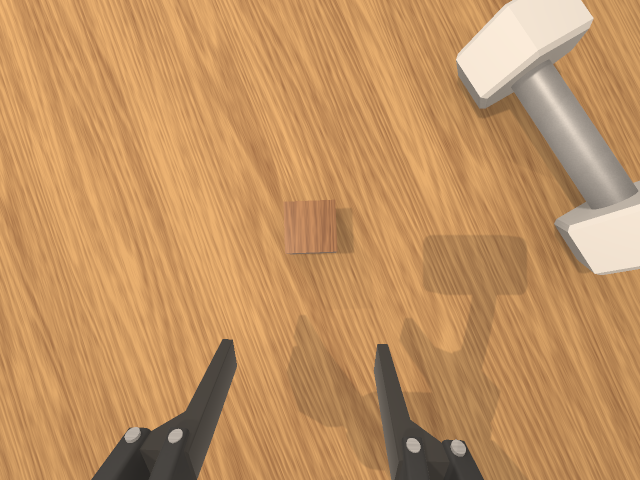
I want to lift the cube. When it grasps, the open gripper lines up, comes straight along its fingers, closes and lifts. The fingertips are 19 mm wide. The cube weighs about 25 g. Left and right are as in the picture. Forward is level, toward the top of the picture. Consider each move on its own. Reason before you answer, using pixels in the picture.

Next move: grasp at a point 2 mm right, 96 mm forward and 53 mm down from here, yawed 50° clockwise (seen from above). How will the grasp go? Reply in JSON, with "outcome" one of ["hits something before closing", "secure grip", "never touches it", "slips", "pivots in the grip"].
Open fingertips: [282, 153] and [344, 231]
Their height above the table: 22 mm
Way in: a finger hits the cube at [328, 251].
Answer: {"outcome": "hits something before closing"}

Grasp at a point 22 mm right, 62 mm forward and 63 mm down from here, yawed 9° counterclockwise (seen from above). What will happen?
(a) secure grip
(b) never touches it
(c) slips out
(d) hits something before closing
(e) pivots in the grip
Open fingertips: [294, 247] and [390, 234]
Their height above the table: 12 mm
Way in: a finger hits the cube at [291, 252].
Answer: d

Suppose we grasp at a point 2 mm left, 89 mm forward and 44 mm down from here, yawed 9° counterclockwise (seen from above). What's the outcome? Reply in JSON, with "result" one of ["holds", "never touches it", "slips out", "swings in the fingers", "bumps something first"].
Open fingertips: [255, 205] and [359, 191]
Their height above the table: 31 mm
Way in: clear.
The fingers overlap it by 9 mm from their tips.
Width at the pads: 34 mm
Once gripped, the pads press on it head-on.
Weight: about 25 g
Center of mass: [311, 229]
The pads can hold that.
Answer: {"result": "holds"}

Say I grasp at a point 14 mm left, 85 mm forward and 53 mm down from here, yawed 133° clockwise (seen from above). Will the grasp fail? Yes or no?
Open fingertips: [255, 243] and [325, 171]
Their height above the table: 22 mm
Way in: clear.
The fingers overlap it by 12 mm from their tips.
They meet a corner or a slope.
That's too steep for friction to hold.
Answer: Yes

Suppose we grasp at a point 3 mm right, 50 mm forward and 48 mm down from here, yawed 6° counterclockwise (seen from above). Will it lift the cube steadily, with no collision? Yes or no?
Open fingertips: [263, 261] and [367, 253]
Their height above the table: 27 mm
Way in: clear.
The fingers overlap it by 5 mm from their tips.
Width at the pads: 33 mm
Once gripped, the pads press on it head-on.
Weight: about 25 g
Center of mass: [311, 229]
The pads can hold that.
Answer: Yes
